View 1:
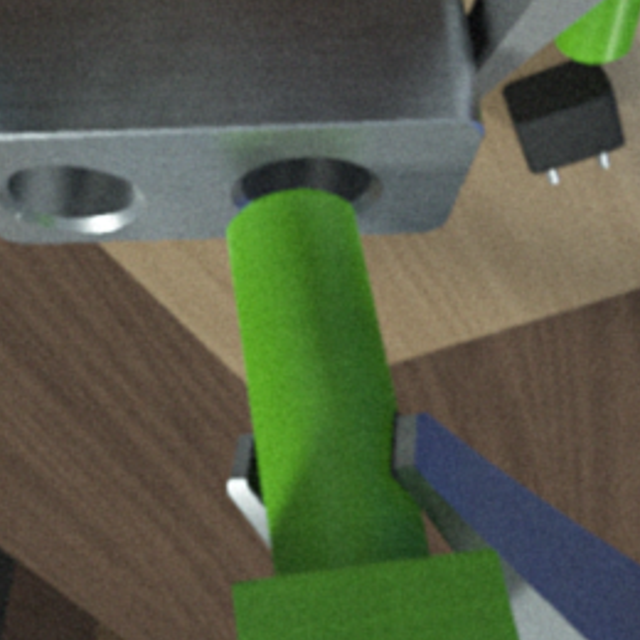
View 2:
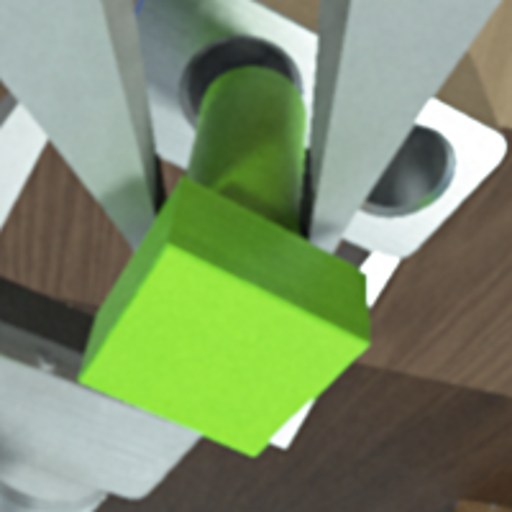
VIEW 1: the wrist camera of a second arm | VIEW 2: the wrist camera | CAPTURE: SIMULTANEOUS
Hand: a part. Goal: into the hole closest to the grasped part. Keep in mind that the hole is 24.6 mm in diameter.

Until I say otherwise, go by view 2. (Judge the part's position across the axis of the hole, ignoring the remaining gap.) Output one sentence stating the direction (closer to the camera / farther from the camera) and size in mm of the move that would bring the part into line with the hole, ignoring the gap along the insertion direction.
Move it 2.1 mm closer to the camera.
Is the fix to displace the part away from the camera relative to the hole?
No
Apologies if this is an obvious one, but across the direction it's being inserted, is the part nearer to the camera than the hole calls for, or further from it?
further
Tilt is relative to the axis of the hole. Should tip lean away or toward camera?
toward
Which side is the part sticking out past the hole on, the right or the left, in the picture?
right
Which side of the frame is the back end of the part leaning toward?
Left
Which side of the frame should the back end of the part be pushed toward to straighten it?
Right
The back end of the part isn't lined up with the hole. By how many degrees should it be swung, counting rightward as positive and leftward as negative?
+7°
